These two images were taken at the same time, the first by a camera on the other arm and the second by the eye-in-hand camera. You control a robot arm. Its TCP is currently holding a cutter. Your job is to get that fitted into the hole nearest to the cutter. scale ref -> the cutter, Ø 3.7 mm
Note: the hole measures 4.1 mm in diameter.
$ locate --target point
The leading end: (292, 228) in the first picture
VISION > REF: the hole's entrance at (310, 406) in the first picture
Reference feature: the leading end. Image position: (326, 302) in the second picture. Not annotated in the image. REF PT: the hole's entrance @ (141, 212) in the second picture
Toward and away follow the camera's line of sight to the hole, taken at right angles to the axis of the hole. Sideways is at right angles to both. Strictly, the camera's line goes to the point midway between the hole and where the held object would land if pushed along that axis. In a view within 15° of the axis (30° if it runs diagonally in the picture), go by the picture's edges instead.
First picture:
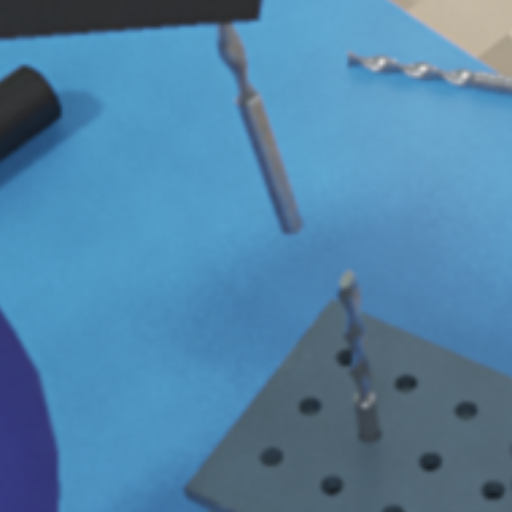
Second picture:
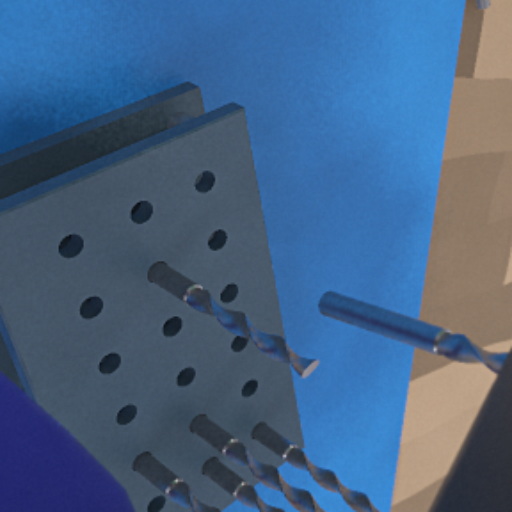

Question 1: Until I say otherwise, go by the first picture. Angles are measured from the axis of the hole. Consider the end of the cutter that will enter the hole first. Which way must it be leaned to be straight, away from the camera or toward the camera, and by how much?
Away from the camera, 8°
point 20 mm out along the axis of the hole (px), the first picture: (294, 331)
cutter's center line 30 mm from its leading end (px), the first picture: (231, 52)
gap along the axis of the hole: 40 mm
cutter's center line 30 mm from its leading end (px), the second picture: (484, 356)
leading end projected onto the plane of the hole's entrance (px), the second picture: (161, 207)
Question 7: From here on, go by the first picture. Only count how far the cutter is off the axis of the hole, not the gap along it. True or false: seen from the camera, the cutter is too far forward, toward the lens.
False
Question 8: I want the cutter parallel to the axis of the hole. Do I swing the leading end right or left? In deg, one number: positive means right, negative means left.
-7
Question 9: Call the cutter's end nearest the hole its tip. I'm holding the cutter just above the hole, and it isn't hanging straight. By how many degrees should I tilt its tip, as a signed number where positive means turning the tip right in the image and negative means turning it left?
-7°
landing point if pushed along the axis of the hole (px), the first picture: (323, 394)
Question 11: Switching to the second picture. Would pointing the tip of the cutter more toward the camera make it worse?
No
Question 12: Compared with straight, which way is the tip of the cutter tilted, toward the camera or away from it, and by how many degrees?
Away from the camera, 8°
